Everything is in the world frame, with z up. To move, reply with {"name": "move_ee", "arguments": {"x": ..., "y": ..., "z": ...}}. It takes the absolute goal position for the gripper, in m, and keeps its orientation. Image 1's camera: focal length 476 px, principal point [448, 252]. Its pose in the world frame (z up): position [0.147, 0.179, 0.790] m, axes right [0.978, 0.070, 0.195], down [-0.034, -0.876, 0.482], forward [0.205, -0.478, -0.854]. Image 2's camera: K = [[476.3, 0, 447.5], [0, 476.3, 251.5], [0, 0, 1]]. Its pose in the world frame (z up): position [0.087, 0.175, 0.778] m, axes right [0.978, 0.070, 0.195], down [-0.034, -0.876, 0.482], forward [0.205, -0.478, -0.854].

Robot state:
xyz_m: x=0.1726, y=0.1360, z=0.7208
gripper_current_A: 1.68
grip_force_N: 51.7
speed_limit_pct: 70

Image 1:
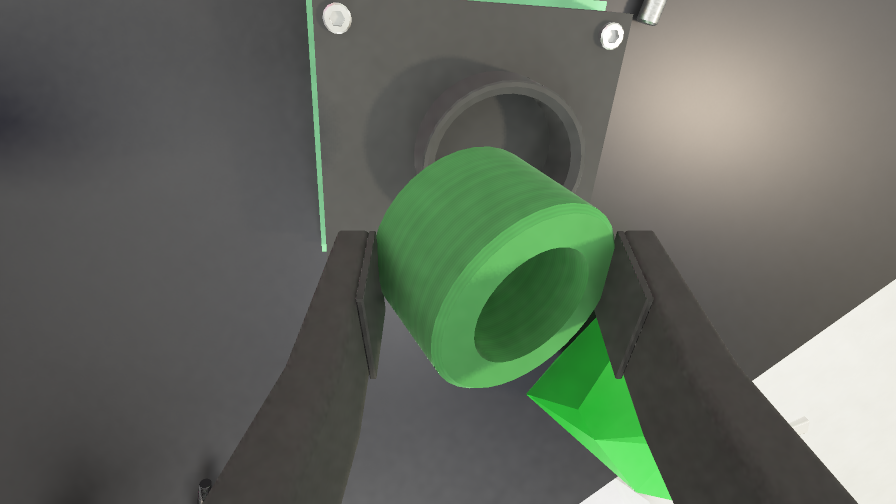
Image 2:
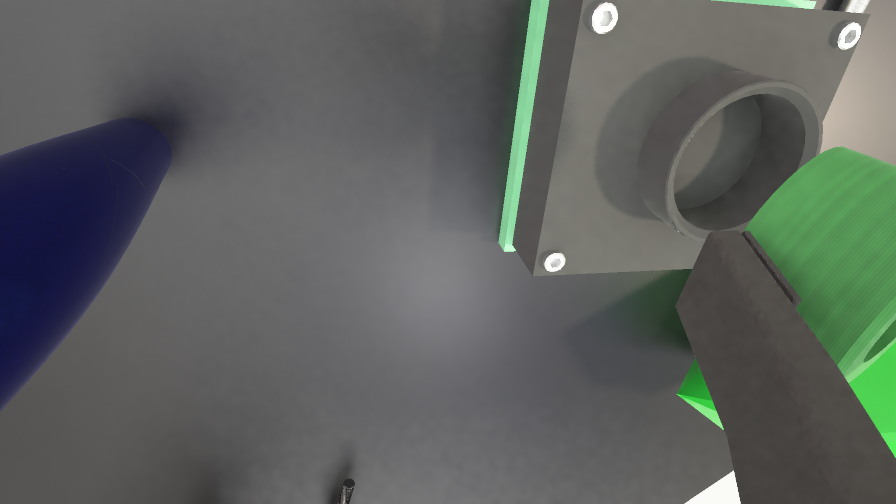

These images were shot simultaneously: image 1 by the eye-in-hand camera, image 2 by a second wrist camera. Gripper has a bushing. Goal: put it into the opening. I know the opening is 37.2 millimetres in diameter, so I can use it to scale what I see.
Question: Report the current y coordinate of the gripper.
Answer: 0.1360 m
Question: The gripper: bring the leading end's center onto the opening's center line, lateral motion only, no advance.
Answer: {"name": "move_ee", "arguments": {"x": 0.1919, "y": 0.1381, "z": 0.7208}}
